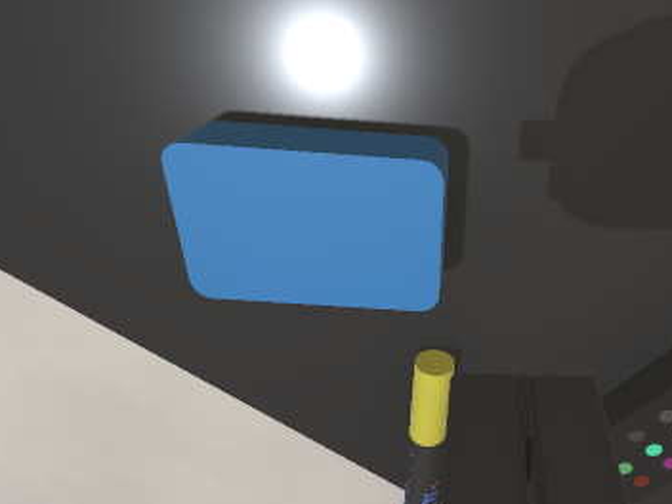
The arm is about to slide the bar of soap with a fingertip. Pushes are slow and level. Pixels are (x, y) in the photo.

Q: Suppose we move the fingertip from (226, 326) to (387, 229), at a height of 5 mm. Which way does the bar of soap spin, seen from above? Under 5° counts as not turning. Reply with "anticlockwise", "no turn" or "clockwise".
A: anticlockwise
